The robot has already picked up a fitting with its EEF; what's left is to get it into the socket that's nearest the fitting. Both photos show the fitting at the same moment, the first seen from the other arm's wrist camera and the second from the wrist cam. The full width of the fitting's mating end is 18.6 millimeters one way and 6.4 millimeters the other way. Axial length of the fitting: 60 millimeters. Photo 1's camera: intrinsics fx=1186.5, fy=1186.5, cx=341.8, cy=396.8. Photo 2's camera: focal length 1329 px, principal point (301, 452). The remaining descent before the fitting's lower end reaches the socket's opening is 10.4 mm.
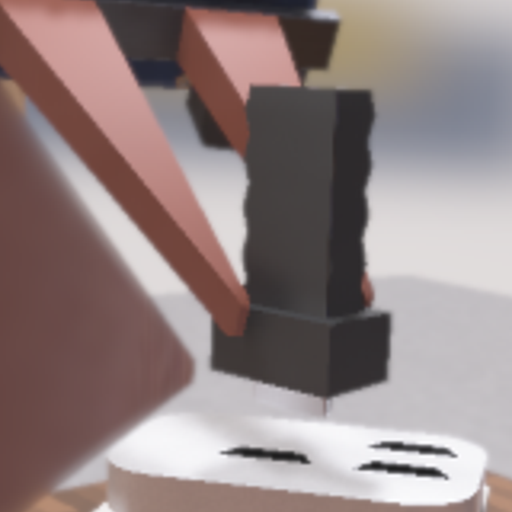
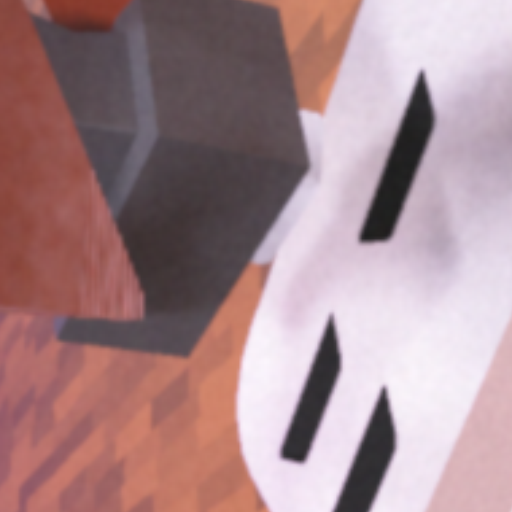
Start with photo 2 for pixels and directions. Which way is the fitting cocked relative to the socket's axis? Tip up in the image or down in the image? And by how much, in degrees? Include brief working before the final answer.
Tip at (289, 202)
20 mm back along its center line: (91, 164)
If it were straight, that would be at (92, 165)
The difference has a component of 0.9 px up in the image
At about 11.18 px/mm, that's 0.9 / 11.18 = 0.1 mm
Its back end leans asin(0.1 / 20) = 0° that way
So: 0°

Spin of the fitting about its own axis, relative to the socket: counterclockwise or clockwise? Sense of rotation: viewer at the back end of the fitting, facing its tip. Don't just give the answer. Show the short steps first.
Across its tip, its midline runs from (284, 179) to (293, 227)
Matched to the socket, that would run from (279, 190) to (299, 215)
So it's rolled about 26° clockwise
So: clockwise

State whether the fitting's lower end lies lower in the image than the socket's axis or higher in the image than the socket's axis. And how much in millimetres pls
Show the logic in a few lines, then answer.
Tip at (289, 202), socket at (400, 169)
Gap along the axis ≈ 10.4 mm
Pushed straight in, it lands at (381, 220)
Its miss has a component of 54.0 px down in the image
Scale that way ≈ 10.19 px/mm
Offset = 54.0 / 10.19 = 5.3 mm
So: 5.3 mm lower

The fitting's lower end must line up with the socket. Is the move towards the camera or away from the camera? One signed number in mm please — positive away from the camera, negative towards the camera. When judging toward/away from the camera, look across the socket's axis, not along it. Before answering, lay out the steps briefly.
Photo 2: tip at (289, 202), socket at (400, 169)
Photo 1: tip at (297, 406), socket at (267, 454)
Let g be the gap along the axis, d the offset away from photo 2's camera, and s the offset downward in photo 2
s ≈ 5.3 mm
In photo 2 it looks 9.9 mm out along the axis: 0.88 g + 0.48 d - 0.01 s = 9.9
In photo 1 it looks 9.5 mm out along the axis: 0.96 g - 0.29 d + 0.02 s = 9.5
Solving: g = 10.3 mm, d = 1.8 mm
So: -1.8

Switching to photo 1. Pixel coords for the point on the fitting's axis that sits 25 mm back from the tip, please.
(302, 279)

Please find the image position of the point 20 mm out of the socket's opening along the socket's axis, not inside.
(271, 355)

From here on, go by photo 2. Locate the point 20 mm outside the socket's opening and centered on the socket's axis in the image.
(214, 130)

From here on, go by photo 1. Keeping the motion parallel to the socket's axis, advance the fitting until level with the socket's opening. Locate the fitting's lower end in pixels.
(295, 457)
